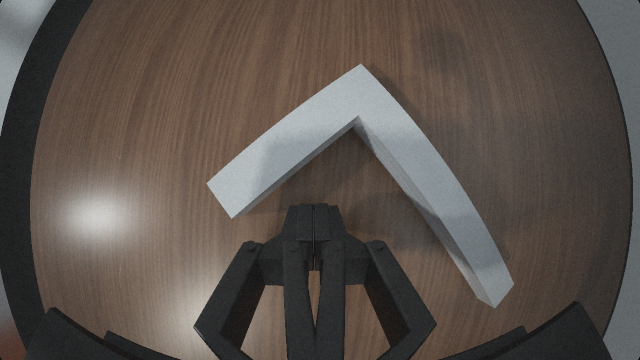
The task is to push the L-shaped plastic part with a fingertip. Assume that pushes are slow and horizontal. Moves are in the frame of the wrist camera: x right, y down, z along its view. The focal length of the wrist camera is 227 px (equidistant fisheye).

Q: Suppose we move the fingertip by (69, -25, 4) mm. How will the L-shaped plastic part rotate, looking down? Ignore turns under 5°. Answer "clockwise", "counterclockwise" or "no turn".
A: no turn

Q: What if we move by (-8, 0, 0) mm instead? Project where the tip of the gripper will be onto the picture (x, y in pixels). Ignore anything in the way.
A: (296, 219)

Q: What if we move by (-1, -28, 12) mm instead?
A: (311, 160)
